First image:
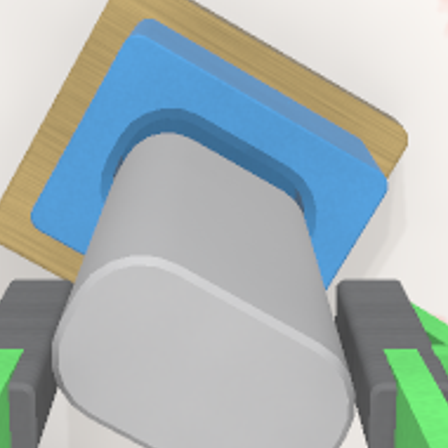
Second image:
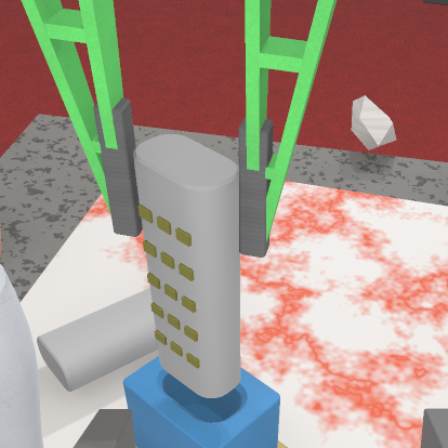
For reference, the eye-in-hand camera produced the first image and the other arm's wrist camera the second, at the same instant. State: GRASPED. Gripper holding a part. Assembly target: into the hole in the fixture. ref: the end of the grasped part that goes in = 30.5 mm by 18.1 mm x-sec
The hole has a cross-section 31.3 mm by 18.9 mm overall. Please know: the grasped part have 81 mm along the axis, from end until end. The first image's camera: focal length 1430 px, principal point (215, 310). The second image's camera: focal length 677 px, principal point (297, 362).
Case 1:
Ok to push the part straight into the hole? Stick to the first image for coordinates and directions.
Yes. It's lined up and straight, so guide it straight in.
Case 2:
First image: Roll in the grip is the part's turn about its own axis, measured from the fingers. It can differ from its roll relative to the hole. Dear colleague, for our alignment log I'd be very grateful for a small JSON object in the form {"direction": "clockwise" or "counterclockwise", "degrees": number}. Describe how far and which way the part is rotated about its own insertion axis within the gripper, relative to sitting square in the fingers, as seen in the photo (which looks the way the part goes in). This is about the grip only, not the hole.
{"direction": "clockwise", "degrees": 30}
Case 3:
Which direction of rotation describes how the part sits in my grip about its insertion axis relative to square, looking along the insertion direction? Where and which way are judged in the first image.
Clockwise
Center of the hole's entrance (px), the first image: (208, 202)
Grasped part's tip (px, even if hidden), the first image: (208, 215)
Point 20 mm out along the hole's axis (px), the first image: (207, 228)
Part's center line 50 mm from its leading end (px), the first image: (206, 300)
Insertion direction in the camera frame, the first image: [0.00, -0.27, 0.96]
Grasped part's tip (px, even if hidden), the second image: (200, 369)
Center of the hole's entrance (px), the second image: (201, 388)
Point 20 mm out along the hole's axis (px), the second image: (198, 349)
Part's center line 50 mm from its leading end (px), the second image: (192, 254)
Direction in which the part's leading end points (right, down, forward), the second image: [-0.06, 0.69, 0.72]
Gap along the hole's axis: 10.2 mm
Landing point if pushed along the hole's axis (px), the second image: (201, 388)
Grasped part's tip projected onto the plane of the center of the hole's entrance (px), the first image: (208, 202)
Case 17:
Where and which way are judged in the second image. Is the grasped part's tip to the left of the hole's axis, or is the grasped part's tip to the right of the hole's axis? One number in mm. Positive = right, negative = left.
-0.1
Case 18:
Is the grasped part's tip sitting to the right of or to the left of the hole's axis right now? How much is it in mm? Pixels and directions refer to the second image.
Left, 0.1 mm
